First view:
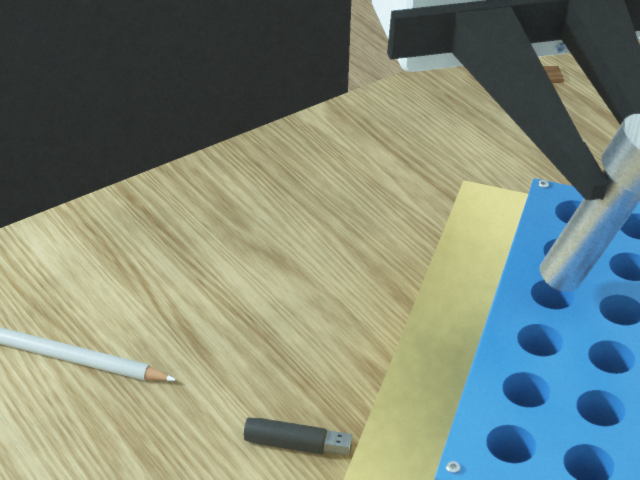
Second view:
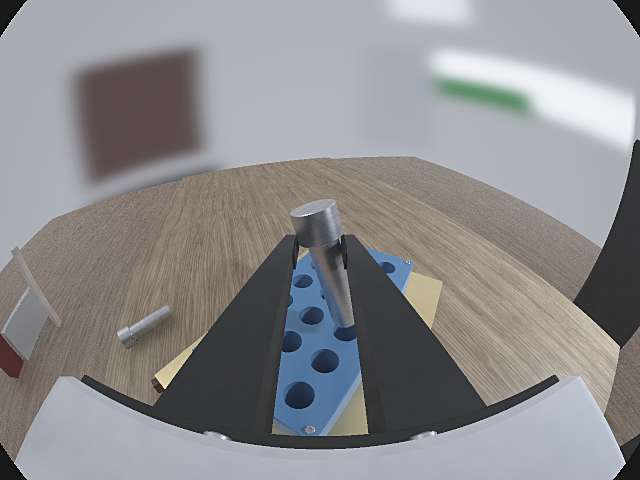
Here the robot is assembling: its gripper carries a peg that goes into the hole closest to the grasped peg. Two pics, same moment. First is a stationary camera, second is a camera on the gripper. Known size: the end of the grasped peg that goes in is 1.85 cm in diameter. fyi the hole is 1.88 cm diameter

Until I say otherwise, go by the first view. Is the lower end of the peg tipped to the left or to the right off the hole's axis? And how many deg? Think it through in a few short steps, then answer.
Lower end at [557, 278]
50 mm back along its center line: [614, 195]
If it were straight, that would be at [575, 183]
The difference has a component of 40.6 px to the right
At about 2.6 px/mm, that's 40.6 / 2.6 = 15.6 mm
Its back end leans asin(15.6 / 50) = 18° that way, so its lower end points to the left
Answer: left, 18°
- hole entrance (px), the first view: [552, 294]
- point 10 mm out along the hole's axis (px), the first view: [556, 276]
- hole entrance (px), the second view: [345, 330]
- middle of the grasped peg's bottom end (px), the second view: [346, 319]
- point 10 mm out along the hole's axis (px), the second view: [346, 322]
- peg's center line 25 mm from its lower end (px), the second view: [338, 291]
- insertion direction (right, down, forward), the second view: [0.00, 0.86, 0.51]
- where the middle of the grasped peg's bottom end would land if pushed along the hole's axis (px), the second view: [345, 329]
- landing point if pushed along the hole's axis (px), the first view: [554, 296]
